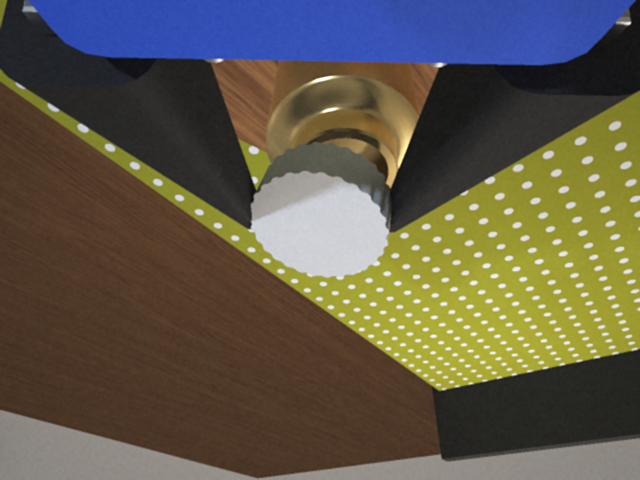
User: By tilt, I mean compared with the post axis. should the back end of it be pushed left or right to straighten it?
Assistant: right

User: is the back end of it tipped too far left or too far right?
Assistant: left

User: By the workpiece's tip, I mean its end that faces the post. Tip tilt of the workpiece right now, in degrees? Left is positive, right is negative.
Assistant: -10°

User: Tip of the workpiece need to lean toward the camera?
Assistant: Yes

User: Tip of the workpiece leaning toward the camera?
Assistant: No

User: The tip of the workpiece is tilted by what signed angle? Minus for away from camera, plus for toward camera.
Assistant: -6°

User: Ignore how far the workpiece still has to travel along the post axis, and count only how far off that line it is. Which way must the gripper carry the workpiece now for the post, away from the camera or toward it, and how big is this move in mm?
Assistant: Away from the camera, 3 mm.

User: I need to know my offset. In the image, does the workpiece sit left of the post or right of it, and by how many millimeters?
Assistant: Left of it, 7 mm
